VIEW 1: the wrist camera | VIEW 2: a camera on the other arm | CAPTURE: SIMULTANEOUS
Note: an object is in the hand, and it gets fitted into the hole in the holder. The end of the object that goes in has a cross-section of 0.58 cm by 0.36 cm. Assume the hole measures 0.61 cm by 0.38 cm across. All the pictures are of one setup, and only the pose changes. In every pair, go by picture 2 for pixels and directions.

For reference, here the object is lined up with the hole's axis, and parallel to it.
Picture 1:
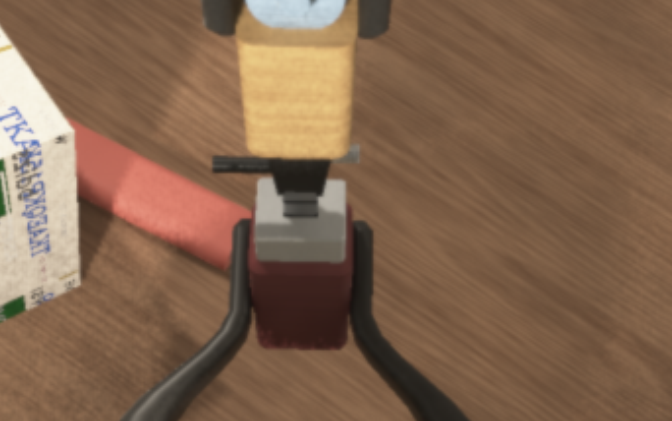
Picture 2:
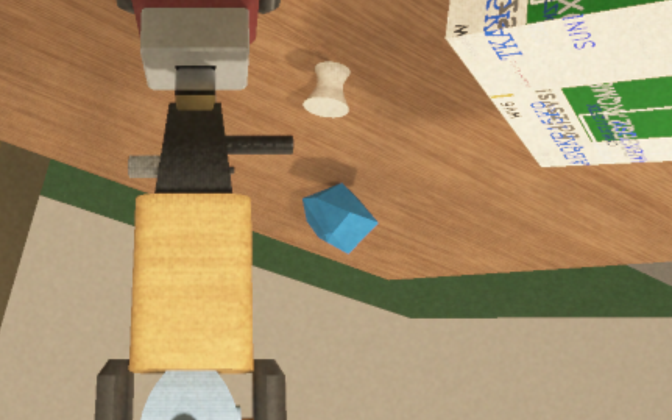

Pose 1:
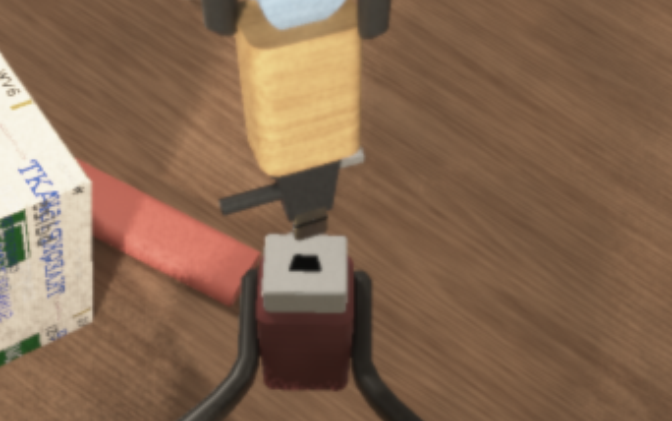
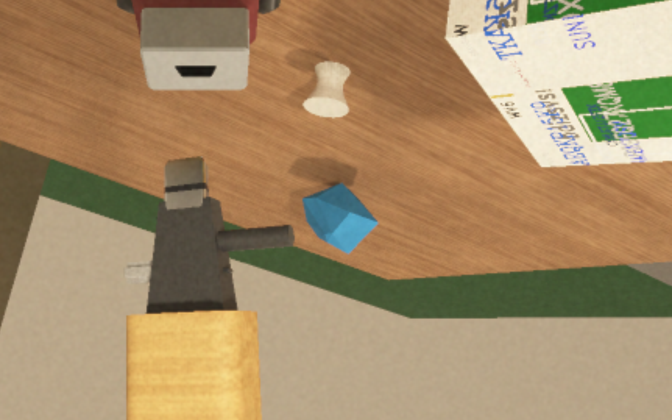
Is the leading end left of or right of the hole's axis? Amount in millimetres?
0.8 mm left
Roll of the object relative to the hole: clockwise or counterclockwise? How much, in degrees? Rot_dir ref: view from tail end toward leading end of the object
22° counterclockwise
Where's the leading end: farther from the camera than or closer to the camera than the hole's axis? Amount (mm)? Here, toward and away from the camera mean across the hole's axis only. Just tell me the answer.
3.4 mm closer
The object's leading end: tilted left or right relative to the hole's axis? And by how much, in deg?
2° left
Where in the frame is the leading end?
[188, 160]
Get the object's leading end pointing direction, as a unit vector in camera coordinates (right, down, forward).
[-0.03, -0.98, 0.21]

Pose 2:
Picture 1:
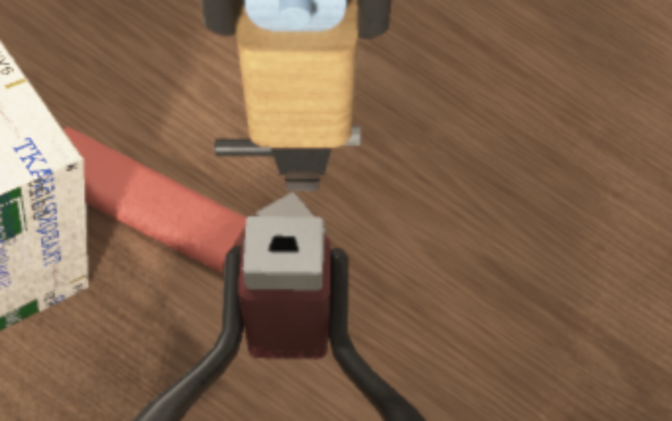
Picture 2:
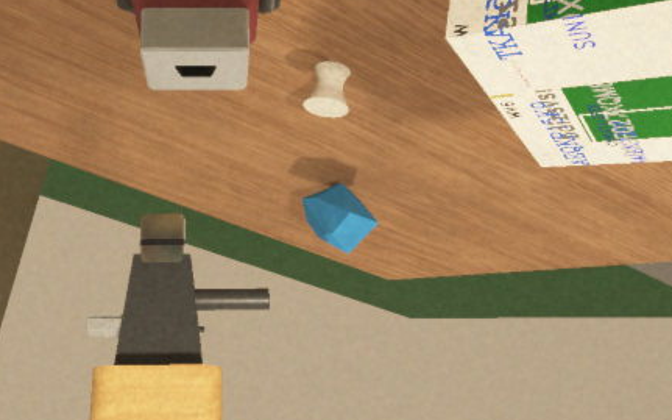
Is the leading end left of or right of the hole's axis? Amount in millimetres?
4.0 mm left
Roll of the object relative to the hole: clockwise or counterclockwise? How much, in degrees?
1° counterclockwise
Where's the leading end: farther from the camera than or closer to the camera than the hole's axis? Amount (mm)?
0.8 mm closer
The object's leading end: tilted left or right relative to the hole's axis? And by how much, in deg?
0°
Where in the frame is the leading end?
[164, 217]
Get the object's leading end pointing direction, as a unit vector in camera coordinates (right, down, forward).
[0.00, -0.92, 0.39]

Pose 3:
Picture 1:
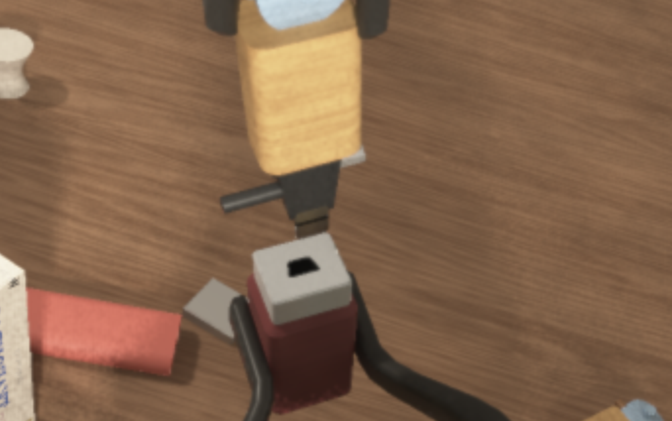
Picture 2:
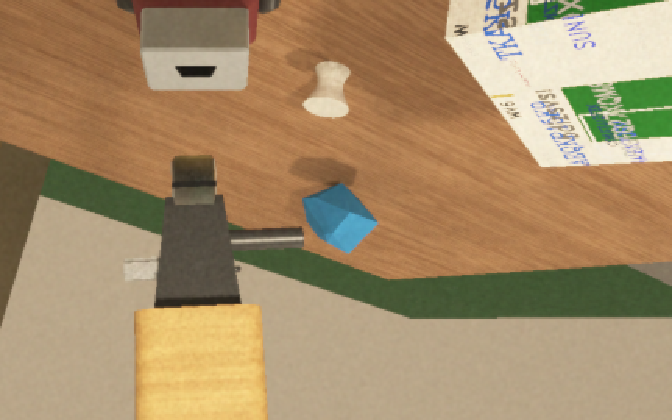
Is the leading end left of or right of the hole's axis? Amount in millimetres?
0.2 mm left
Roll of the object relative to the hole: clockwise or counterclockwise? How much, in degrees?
0°
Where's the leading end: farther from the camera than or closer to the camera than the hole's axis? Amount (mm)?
4.4 mm closer
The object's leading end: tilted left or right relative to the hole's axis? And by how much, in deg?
3° left
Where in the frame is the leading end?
[193, 158]
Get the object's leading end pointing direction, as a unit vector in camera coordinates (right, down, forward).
[-0.04, -0.95, 0.30]

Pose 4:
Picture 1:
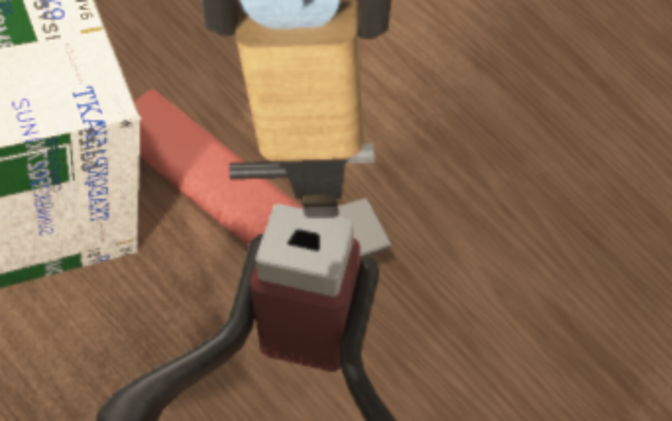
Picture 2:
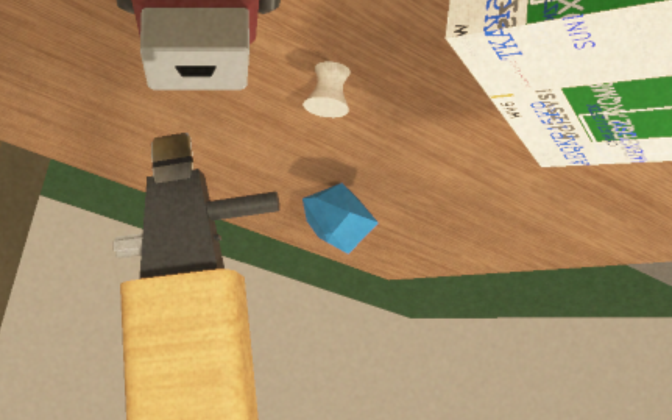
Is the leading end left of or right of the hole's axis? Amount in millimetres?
3.1 mm left
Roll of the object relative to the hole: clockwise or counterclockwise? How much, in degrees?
13° counterclockwise
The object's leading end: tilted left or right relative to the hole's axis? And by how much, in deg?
5° left
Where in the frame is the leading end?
[173, 138]
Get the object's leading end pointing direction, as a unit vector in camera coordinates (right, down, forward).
[-0.09, -0.95, 0.29]

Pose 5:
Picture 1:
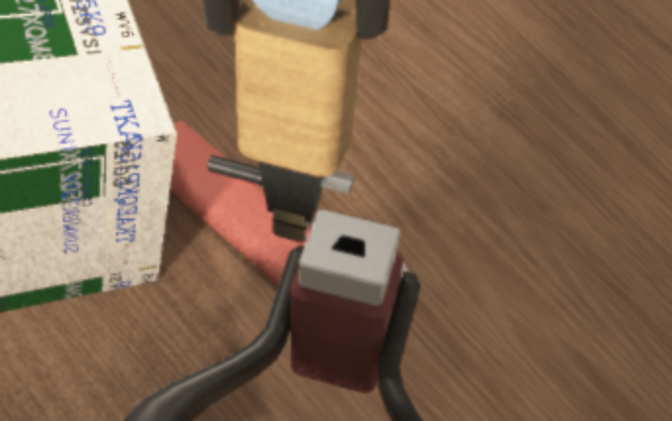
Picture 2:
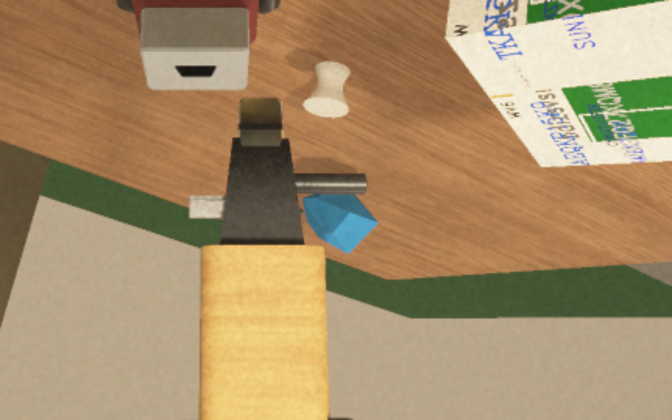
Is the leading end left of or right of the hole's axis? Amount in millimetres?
8.8 mm right
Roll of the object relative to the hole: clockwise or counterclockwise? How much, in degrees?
1° clockwise
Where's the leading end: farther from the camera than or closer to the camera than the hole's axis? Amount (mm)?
5.9 mm closer
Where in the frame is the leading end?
[259, 101]
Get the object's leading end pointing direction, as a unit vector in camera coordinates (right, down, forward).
[0.00, -0.97, 0.23]
